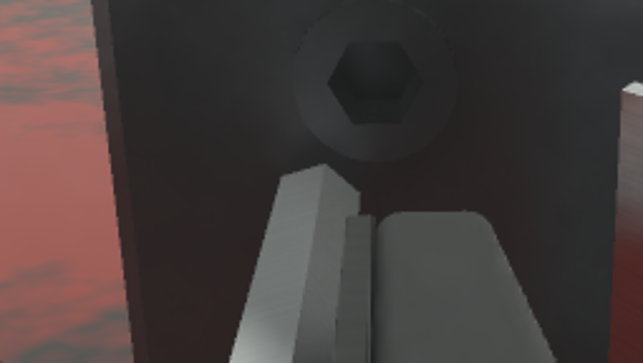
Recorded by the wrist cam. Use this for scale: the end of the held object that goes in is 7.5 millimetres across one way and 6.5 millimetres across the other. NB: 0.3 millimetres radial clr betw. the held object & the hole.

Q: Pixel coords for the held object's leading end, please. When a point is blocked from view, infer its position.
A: (316, 204)
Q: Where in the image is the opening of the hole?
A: (375, 83)
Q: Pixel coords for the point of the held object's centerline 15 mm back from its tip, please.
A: (305, 270)
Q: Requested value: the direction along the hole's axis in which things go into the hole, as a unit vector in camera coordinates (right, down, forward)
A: [-0.10, -0.37, 0.92]
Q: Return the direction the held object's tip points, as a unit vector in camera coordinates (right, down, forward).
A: [-0.10, -0.37, 0.92]
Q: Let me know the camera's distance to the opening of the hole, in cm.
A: 10.2 cm
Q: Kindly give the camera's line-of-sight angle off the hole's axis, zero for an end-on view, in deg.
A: 13
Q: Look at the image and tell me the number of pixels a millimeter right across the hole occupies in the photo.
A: 12.0
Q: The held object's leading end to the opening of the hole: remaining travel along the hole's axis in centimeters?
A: Can't tell exactly from nearly end-on: roughly 0.00 to 0.80 cm. A look from the side would help.
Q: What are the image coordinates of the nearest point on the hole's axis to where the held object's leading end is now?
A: (375, 94)
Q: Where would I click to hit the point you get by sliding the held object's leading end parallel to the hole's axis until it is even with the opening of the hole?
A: (319, 189)
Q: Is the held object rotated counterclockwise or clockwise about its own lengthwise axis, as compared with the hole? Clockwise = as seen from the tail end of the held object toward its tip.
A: Counterclockwise
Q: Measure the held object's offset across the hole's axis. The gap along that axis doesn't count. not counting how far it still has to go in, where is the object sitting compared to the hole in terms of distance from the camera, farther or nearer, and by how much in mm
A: farther, 10.0 mm
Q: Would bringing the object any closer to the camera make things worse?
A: No
